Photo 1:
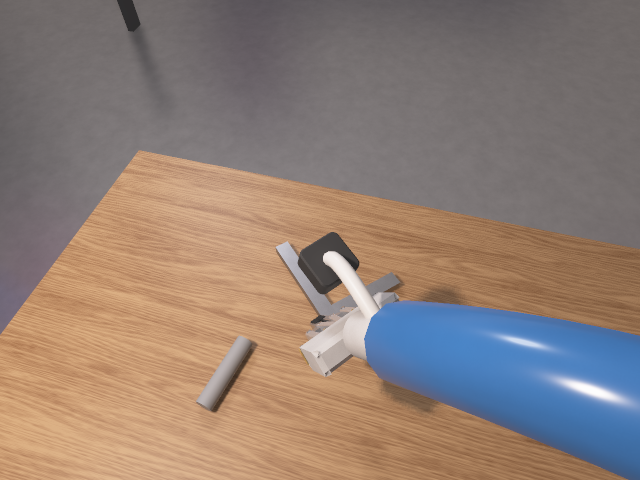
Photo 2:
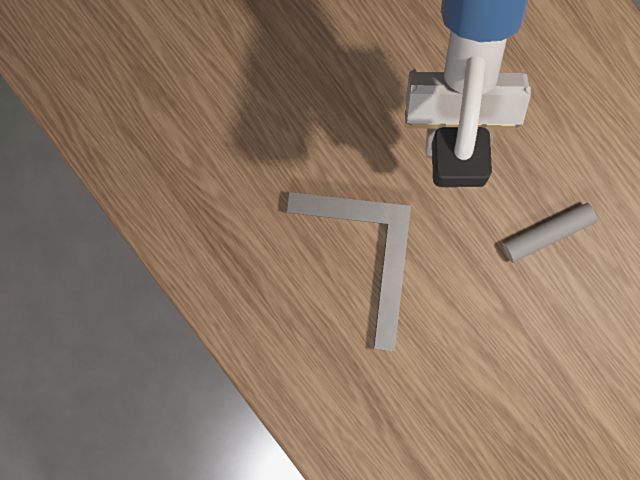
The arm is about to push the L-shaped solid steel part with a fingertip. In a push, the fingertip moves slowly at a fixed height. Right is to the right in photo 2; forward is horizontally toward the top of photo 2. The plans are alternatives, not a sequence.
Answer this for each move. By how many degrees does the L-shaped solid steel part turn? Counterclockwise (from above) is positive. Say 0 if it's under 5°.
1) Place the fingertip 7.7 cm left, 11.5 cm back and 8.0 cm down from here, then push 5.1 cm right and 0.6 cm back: 25
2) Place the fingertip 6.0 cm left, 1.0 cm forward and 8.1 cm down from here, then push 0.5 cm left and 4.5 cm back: 0
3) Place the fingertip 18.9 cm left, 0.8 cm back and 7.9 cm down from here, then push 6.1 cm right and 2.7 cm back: 0
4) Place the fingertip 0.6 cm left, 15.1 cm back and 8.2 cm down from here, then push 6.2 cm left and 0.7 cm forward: -18
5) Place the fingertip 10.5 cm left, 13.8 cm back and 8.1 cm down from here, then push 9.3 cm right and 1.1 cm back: 30
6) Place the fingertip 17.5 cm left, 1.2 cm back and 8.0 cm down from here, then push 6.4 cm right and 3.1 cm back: 0
